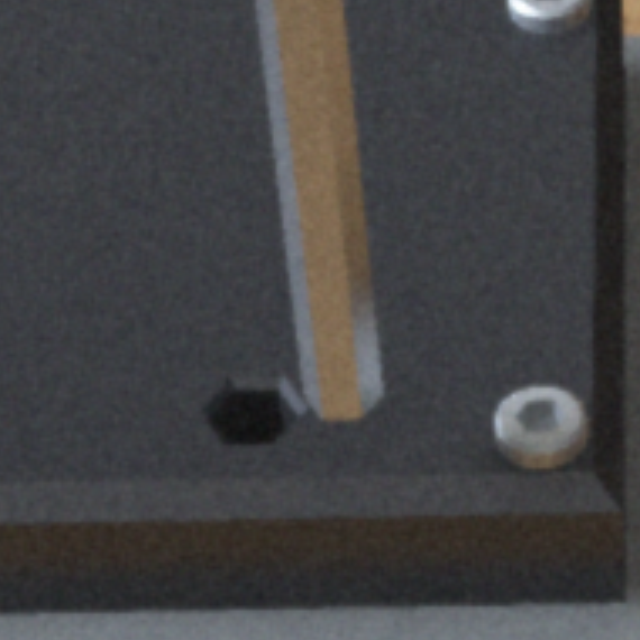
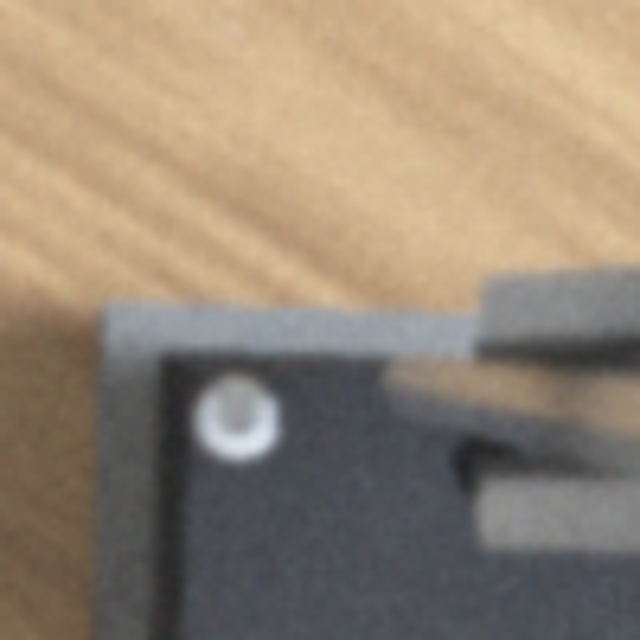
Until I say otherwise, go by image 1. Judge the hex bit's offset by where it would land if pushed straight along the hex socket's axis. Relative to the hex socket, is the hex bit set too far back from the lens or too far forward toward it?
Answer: Too far forward toward the lens, 7 mm.
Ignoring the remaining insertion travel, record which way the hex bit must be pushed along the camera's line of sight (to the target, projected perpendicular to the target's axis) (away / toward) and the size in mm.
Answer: Away, 7 mm
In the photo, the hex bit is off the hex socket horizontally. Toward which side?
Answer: The right side
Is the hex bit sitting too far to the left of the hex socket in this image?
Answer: No
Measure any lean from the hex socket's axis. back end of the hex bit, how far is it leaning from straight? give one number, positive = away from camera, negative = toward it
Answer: +4°
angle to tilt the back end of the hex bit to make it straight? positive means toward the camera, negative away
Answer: +4°
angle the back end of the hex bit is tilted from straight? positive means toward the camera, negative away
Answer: -4°
